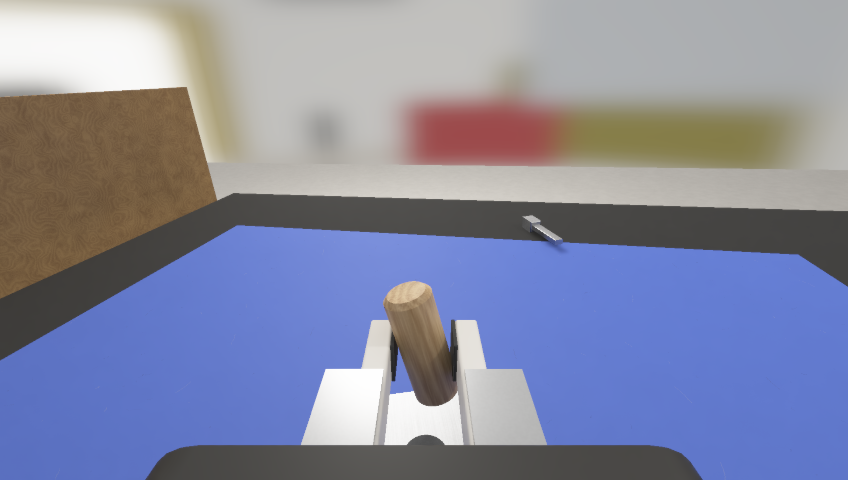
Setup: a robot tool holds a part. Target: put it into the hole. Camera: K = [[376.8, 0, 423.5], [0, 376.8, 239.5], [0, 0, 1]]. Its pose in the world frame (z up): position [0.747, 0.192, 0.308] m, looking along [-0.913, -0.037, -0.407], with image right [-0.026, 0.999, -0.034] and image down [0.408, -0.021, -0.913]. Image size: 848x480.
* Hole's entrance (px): [425, 454]
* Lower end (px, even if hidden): [437, 391]
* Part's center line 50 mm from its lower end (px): [406, 292]
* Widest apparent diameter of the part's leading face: 36 px
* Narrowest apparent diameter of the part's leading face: 26 px
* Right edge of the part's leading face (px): [455, 388]
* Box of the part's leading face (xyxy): [420, 378, 455, 406]
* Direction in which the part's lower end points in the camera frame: [0.25, 0.89, 0.37]
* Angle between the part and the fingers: 91°
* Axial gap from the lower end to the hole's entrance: 39.5 mm
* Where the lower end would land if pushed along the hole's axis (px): [439, 455]
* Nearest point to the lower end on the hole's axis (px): [422, 390]
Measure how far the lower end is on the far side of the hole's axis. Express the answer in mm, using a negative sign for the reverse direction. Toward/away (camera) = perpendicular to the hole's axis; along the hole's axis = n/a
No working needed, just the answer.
-0.7
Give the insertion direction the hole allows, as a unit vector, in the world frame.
[0.00, 0.00, -1.00]
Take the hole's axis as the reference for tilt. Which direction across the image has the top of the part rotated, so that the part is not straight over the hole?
Left
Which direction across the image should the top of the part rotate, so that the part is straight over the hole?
Right
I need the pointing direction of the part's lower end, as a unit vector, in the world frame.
[0.02, 0.22, -0.98]
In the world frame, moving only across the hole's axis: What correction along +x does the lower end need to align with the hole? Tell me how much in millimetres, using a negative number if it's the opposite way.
-0.5
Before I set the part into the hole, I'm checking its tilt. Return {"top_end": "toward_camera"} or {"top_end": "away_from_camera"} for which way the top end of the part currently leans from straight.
{"top_end": "away_from_camera"}
